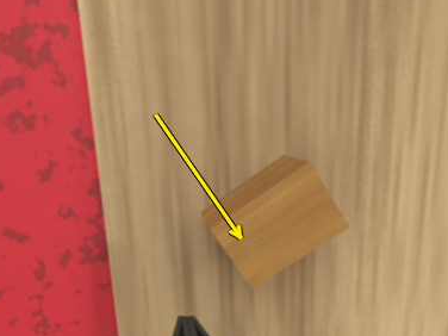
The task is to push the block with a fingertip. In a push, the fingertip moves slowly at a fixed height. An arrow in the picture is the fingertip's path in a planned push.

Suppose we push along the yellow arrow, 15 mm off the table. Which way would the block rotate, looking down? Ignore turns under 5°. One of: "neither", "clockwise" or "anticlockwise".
anticlockwise

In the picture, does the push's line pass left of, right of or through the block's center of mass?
Left of it

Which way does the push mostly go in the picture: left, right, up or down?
down

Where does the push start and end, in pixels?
From [156, 115] to [240, 237]
